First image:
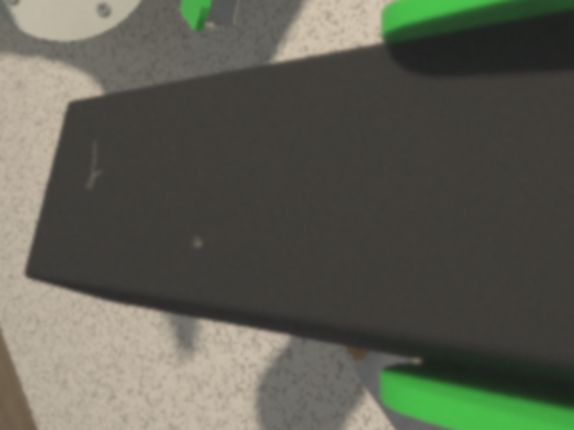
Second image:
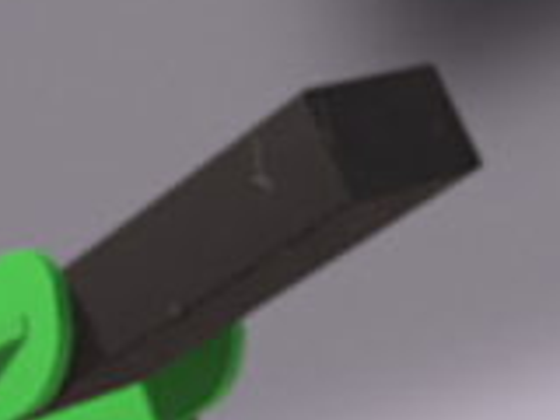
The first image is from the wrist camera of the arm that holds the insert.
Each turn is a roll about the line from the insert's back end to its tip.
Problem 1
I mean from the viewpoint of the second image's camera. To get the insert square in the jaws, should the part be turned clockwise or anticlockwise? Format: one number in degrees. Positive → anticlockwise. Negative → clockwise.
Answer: -16
